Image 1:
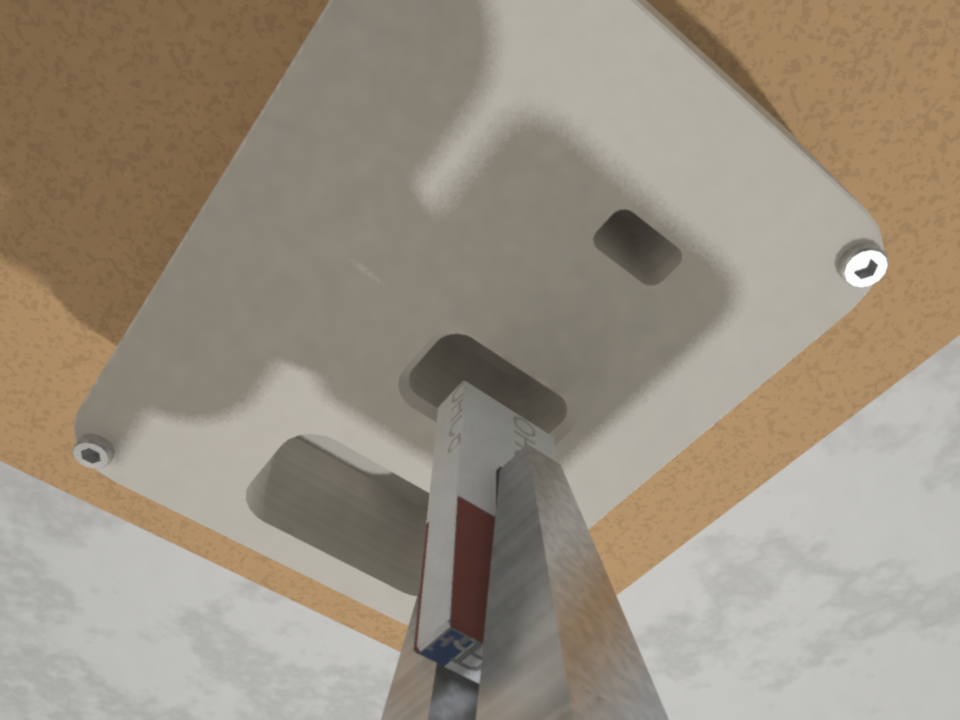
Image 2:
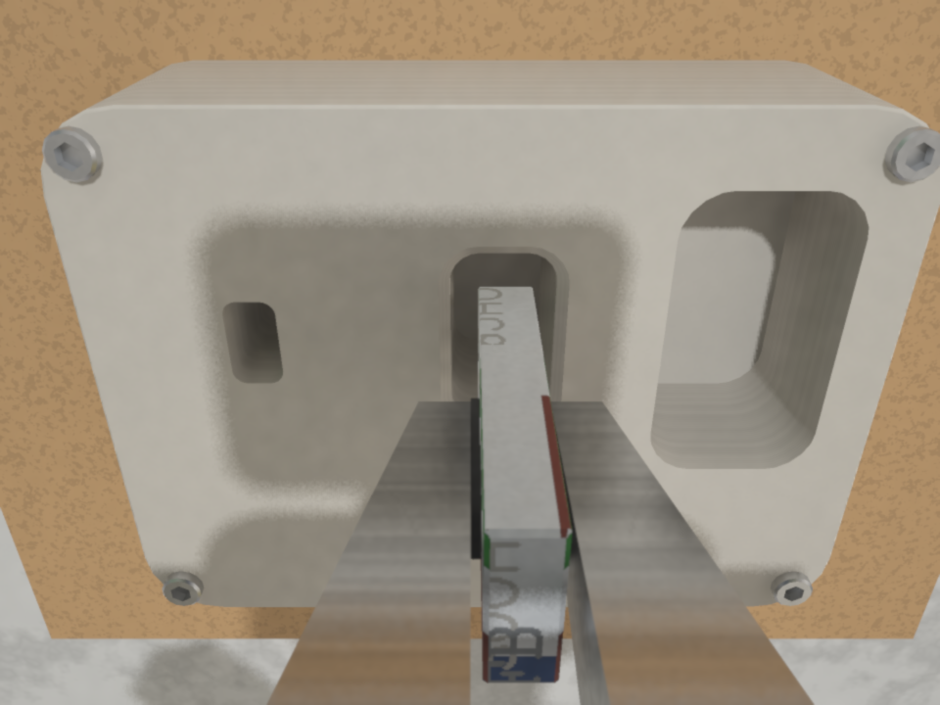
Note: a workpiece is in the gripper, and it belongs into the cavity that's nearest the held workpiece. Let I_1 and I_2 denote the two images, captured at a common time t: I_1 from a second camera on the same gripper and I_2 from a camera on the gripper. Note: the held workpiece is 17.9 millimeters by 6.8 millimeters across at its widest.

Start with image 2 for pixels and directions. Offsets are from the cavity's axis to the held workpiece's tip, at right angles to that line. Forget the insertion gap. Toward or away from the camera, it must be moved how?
Away from the camera

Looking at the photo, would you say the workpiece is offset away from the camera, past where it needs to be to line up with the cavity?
No
